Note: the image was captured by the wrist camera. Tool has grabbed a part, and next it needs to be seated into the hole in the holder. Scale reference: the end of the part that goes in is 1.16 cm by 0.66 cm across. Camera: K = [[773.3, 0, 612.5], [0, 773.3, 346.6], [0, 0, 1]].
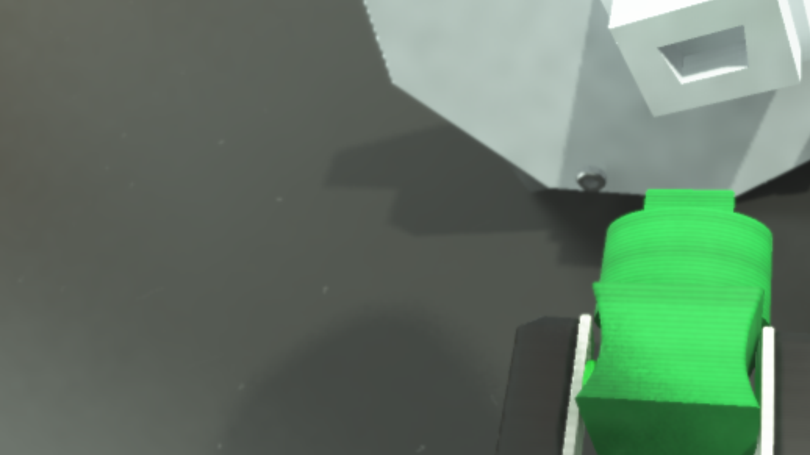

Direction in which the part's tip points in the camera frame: [0.12, -0.88, 0.46]
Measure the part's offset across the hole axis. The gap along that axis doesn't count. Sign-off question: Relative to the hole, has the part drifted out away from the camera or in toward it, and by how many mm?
Out away from the camera, 8.2 mm
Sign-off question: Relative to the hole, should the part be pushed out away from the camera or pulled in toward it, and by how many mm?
In toward the camera, 8.2 mm
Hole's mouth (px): (707, 56)
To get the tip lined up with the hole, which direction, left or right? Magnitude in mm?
Right, 0.7 mm
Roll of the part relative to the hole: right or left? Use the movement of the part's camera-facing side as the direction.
Right
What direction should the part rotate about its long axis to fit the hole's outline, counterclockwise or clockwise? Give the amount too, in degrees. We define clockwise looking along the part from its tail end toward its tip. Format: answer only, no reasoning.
Counterclockwise, 16°
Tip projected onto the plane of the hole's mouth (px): (699, 101)
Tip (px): (691, 204)
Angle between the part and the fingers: 2°
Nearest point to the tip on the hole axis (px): (699, 164)
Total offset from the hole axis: 8.2 mm
